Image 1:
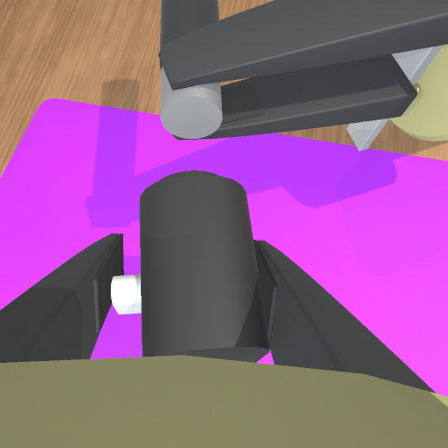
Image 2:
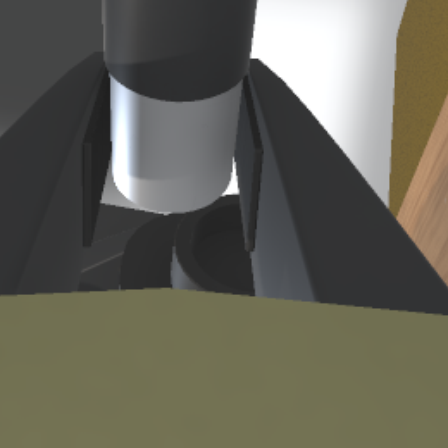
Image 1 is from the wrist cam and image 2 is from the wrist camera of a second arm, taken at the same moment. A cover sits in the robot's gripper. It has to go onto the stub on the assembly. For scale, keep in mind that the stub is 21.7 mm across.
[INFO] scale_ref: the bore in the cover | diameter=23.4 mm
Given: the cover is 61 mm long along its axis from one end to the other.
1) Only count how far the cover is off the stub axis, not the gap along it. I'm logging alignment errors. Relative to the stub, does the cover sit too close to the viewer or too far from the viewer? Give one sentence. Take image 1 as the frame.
It sits too far from the viewer.
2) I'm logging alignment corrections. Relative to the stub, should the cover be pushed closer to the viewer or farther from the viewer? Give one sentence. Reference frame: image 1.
It should be pushed closer to the viewer.
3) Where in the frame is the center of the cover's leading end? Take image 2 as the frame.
[248, 245]
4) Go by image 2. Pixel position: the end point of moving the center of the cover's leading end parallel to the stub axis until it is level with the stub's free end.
[259, 170]
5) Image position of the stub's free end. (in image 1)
[191, 119]
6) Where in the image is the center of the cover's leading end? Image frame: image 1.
[190, 194]
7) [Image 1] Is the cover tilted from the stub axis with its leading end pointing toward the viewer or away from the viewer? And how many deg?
away, 2 degrees
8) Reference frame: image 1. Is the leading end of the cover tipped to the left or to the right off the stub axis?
left
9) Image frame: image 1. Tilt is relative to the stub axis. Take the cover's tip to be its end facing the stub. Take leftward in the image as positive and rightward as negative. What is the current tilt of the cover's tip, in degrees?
3°
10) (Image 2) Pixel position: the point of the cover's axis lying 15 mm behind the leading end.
[239, 293]
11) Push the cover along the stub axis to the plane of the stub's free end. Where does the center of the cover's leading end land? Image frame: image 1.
[190, 147]
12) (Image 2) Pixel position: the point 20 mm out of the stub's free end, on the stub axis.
[169, 239]
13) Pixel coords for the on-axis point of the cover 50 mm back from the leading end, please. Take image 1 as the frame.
[201, 327]
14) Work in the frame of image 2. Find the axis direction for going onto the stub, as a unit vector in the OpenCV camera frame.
[0.08, -0.78, -0.62]
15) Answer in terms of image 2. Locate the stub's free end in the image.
[172, 167]
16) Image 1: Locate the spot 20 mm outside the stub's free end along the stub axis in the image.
[192, 167]
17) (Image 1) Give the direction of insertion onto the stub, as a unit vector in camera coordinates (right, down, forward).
[-0.03, -0.93, 0.36]
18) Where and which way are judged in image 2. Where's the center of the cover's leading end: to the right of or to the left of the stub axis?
right
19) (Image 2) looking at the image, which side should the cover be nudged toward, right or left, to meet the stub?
left
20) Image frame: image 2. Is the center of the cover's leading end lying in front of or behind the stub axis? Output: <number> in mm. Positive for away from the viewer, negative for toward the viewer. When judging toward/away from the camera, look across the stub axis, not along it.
1
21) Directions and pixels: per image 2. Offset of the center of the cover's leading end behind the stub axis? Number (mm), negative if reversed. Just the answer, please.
1
